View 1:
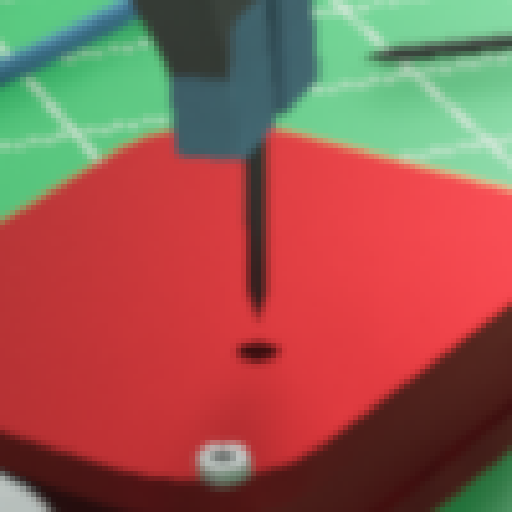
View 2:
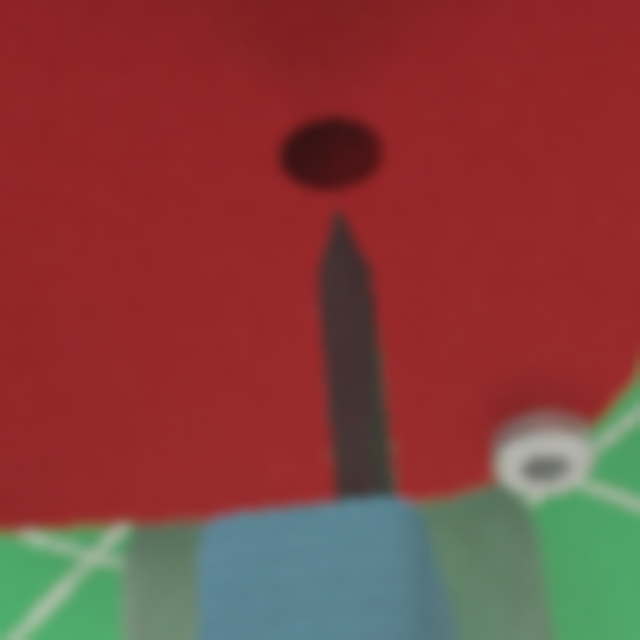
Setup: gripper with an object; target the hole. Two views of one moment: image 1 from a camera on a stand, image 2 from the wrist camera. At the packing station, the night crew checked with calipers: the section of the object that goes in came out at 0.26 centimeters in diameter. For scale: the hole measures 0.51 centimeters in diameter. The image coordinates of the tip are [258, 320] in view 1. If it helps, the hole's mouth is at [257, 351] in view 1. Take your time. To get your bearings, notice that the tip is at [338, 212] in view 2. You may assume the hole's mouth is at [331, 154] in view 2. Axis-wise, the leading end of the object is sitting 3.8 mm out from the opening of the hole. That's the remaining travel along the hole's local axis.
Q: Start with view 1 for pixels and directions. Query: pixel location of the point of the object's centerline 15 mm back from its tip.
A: [256, 195]
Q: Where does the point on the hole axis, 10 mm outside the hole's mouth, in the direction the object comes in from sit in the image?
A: [256, 269]
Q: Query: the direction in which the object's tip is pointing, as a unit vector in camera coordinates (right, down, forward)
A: [0.03, 0.84, 0.55]
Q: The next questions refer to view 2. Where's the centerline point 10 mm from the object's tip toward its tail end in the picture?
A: [354, 381]
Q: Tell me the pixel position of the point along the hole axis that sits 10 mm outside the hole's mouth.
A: [346, 314]
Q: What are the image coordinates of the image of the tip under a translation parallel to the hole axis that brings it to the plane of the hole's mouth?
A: [332, 154]
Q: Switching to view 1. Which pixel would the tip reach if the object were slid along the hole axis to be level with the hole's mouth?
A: [258, 351]
